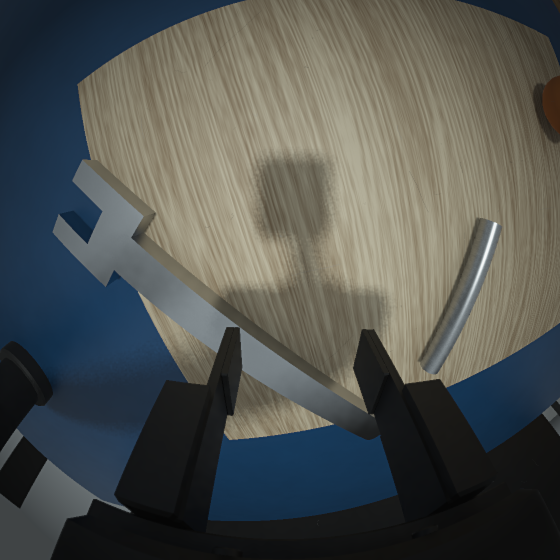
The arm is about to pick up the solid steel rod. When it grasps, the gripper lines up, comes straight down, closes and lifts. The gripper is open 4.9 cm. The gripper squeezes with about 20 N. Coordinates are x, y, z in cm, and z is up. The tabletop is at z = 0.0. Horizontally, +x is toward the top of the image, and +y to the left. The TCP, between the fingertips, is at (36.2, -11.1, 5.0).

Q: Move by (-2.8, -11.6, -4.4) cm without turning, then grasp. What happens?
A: It's held firmly, and lifts cleanly.

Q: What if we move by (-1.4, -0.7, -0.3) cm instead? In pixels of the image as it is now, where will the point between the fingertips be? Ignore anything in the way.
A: (313, 370)

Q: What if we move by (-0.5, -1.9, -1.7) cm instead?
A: (335, 336)

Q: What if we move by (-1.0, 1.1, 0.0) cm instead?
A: (275, 367)

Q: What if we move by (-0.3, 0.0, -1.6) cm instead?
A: (297, 334)

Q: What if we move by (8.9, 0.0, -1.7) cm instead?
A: (301, 125)

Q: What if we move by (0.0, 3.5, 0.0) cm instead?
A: (216, 348)
